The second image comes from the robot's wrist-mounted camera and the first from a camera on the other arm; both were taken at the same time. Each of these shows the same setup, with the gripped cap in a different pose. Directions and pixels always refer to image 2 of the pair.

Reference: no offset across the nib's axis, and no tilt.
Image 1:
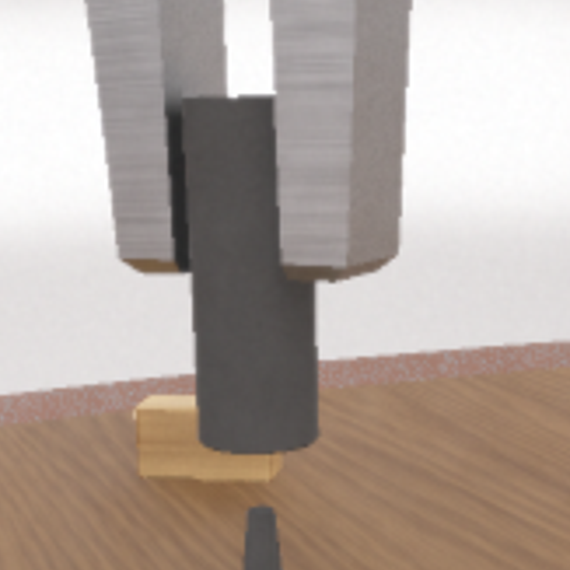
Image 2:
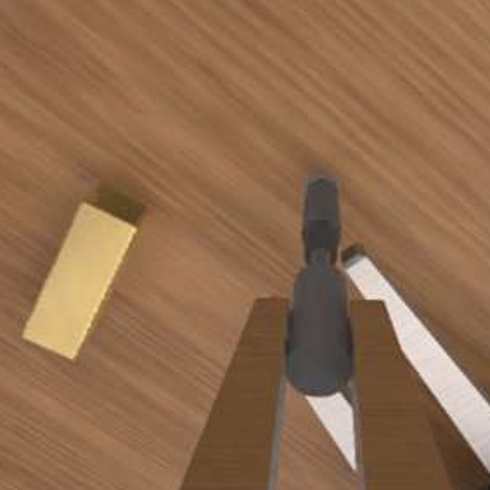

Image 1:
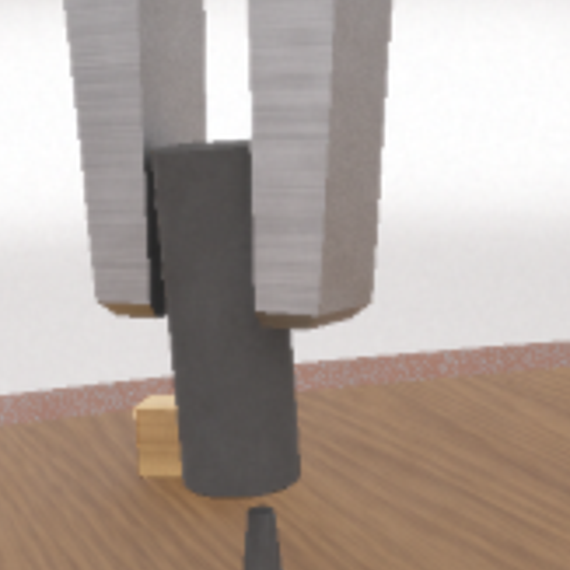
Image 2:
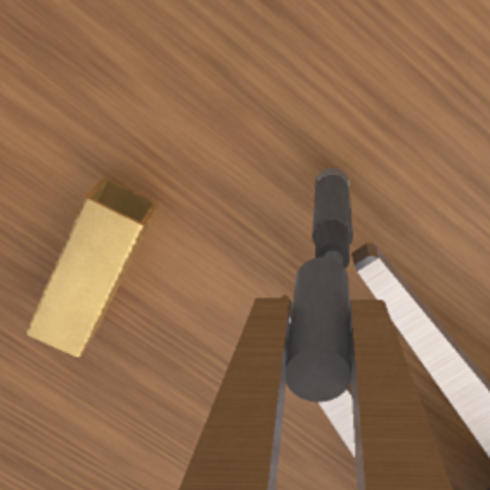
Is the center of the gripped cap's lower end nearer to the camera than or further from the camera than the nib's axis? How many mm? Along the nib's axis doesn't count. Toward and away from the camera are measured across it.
0 mm

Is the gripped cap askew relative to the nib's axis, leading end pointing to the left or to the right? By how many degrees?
right, 1°

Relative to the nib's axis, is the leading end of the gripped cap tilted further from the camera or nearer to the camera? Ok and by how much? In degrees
nearer, 3°
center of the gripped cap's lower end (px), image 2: x=322, y=280
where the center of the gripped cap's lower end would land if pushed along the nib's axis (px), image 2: x=322, y=274
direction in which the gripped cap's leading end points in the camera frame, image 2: [0.02, -0.44, 0.90]

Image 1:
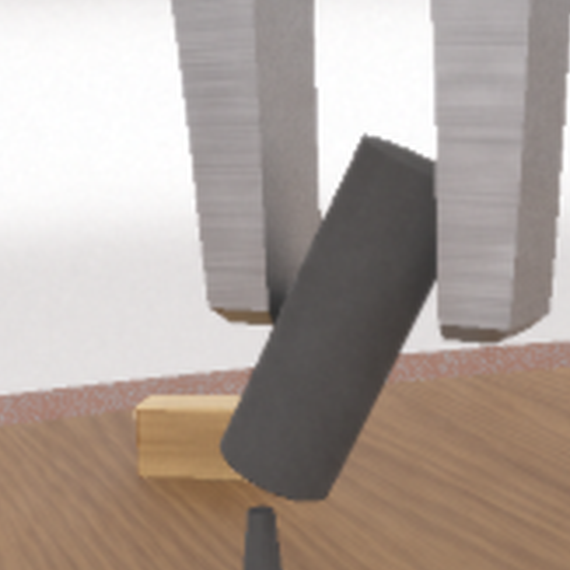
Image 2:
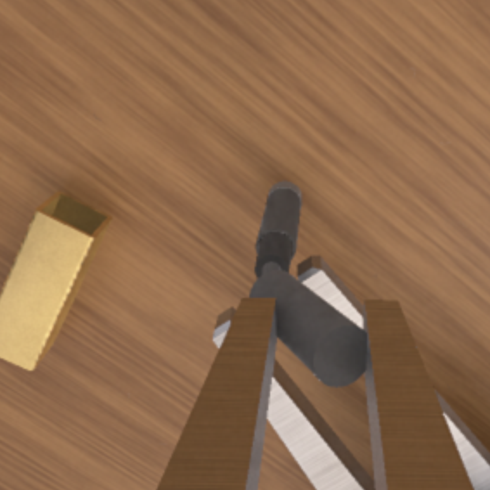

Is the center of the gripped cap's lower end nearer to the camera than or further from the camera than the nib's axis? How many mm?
0 mm

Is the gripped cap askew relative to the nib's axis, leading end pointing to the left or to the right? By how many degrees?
left, 24°

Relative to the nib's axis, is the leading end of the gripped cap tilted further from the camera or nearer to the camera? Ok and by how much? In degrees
further, 11°
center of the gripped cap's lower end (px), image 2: x=274, y=295
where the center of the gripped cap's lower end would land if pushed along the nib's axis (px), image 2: x=275, y=286
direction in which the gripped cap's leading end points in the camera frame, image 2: [-0.43, -0.24, 0.87]

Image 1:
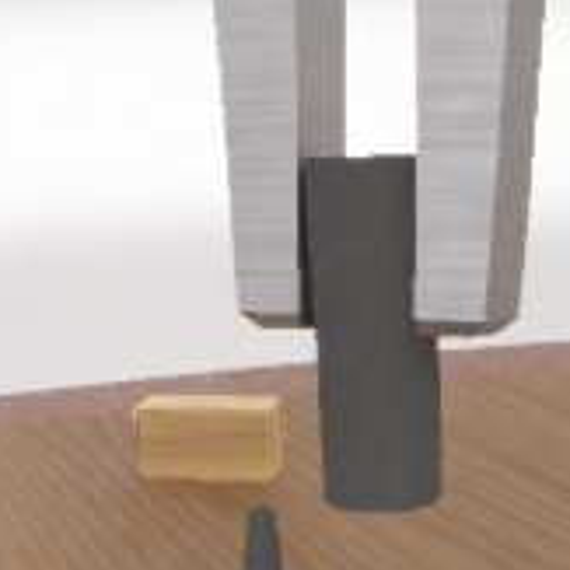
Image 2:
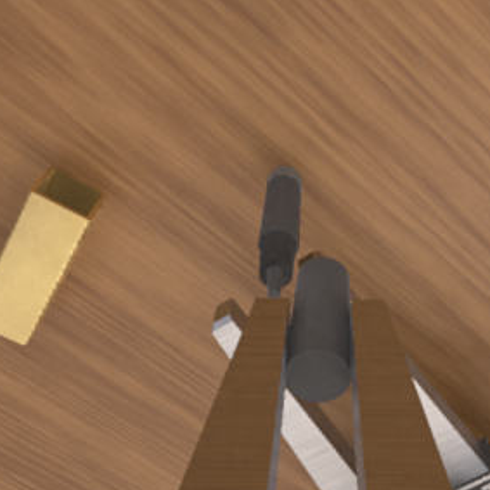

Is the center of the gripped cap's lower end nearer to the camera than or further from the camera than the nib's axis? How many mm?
nearer, 6 mm

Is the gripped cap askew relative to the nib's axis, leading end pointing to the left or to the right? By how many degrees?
right, 3°

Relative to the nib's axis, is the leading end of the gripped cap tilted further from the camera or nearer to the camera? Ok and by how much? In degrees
further, 1°
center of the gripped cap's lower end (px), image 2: x=323, y=279
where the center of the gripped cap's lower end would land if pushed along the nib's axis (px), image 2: x=323, y=276
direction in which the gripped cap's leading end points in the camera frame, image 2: [0.03, -0.45, 0.89]

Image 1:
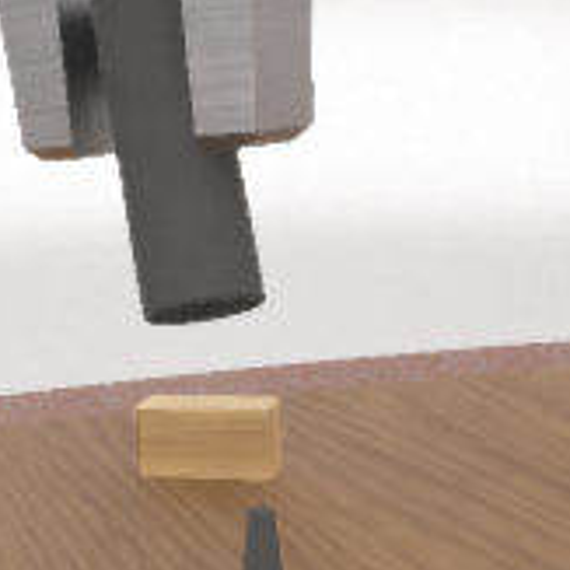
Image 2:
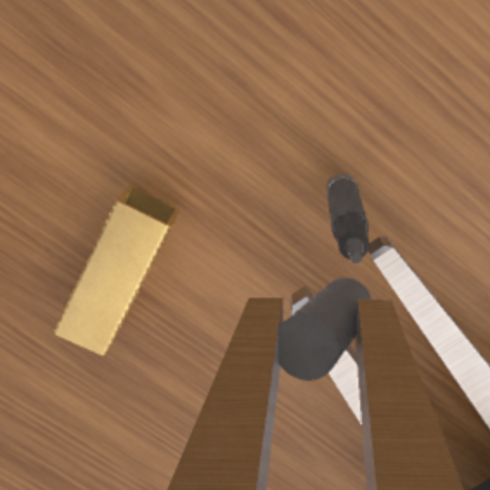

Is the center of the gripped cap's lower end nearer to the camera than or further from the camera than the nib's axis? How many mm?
further, 2 mm

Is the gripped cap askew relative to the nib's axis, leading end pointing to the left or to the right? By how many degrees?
right, 14°

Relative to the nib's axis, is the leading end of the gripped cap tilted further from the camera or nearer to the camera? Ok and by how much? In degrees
further, 15°
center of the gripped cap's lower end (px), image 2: x=346, y=303
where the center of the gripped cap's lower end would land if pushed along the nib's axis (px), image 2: x=341, y=268
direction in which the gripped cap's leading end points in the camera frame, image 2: [0.25, -0.13, 0.96]

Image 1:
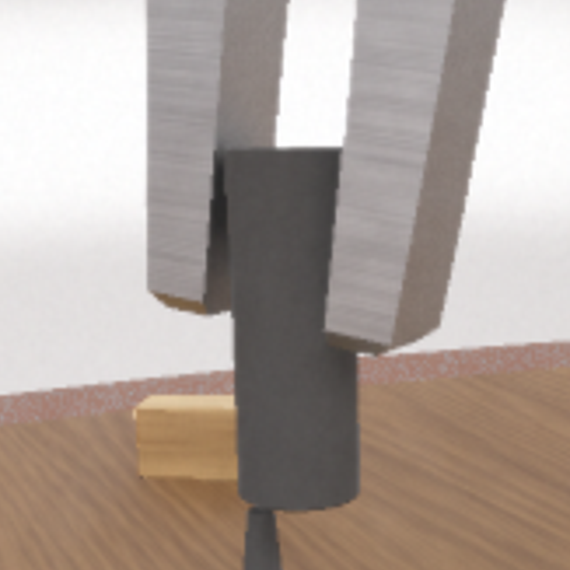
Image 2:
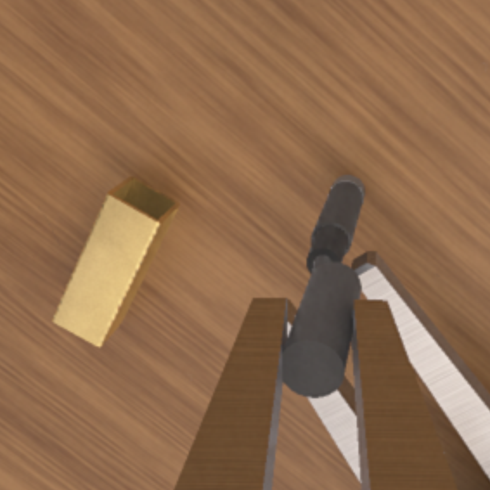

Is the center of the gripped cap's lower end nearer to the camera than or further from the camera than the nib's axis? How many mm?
nearer, 1 mm

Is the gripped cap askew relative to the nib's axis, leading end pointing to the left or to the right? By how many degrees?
0°

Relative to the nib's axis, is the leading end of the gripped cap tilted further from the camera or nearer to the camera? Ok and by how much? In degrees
0°
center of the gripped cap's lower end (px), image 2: x=335, y=285
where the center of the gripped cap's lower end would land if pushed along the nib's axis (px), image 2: x=336, y=281
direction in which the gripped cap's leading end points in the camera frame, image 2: [0.14, -0.37, 0.92]
